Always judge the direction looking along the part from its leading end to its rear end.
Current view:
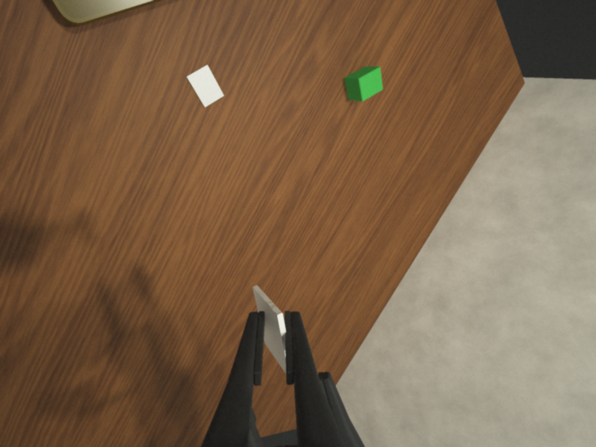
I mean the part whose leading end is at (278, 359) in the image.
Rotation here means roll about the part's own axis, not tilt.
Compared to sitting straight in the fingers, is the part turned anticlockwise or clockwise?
clockwise

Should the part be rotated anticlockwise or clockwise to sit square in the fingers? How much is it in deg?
anticlockwise, 27°
